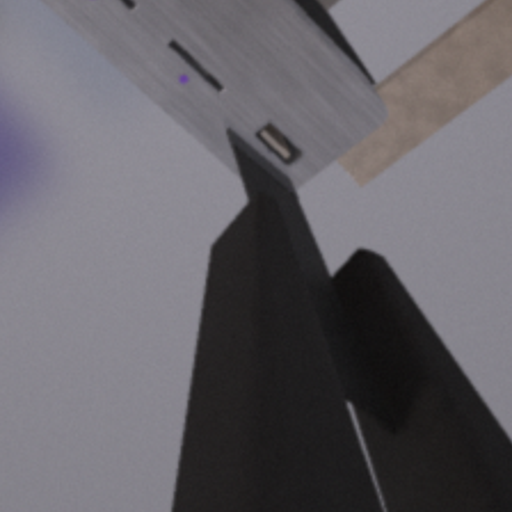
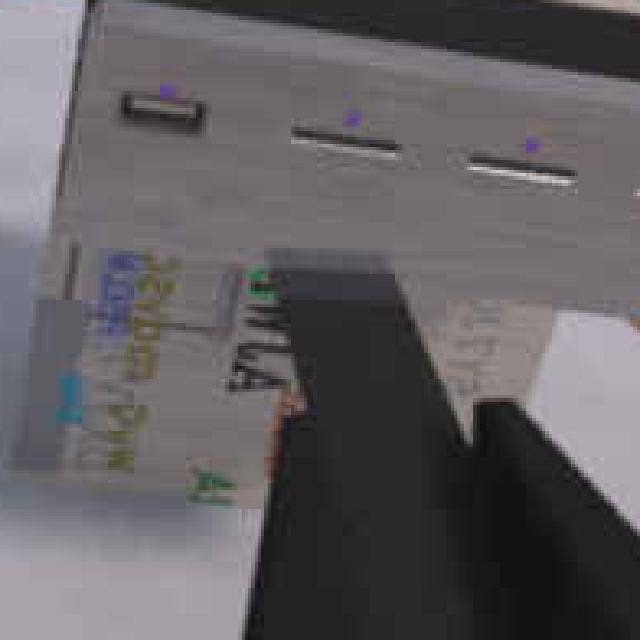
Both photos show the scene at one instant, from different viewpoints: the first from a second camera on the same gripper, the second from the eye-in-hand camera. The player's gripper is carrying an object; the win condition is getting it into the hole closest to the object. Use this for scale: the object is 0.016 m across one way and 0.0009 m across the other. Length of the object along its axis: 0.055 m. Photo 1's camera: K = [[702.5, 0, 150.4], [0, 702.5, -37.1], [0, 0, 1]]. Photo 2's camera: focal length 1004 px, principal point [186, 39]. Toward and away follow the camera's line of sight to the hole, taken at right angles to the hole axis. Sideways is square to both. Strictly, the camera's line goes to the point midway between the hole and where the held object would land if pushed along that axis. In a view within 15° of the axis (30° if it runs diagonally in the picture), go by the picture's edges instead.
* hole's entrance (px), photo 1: [197, 67]
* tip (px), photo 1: [254, 143]
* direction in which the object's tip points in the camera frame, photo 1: [-0.05, -0.27, 0.96]
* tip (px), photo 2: [324, 253]
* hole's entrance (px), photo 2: [346, 142]
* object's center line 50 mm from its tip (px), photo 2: [454, 617]
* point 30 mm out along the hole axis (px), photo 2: [394, 249]
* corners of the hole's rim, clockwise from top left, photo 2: [293, 129], [401, 145], [398, 155], [290, 139]
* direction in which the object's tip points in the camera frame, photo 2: [-0.09, -0.41, 0.91]
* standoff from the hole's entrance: 25.7 mm
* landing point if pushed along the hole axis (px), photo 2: [294, 161]
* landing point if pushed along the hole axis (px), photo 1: [233, 74]
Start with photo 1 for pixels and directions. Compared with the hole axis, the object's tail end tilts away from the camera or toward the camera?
toward
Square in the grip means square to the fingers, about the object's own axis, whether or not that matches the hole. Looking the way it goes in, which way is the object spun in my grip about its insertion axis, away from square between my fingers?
Clockwise
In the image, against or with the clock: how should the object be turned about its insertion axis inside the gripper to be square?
against the clock
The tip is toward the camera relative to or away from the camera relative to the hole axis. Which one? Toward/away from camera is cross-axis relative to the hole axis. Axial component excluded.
away
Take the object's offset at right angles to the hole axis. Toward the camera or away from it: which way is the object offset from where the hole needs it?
Away
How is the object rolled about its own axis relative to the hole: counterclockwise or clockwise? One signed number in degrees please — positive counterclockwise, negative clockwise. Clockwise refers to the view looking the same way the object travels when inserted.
3
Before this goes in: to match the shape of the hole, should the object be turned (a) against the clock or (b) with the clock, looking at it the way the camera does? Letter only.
b
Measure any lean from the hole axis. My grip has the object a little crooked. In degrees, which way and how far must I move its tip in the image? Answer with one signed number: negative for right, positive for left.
-2°
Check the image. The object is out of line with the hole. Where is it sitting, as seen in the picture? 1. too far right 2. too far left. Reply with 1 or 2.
1
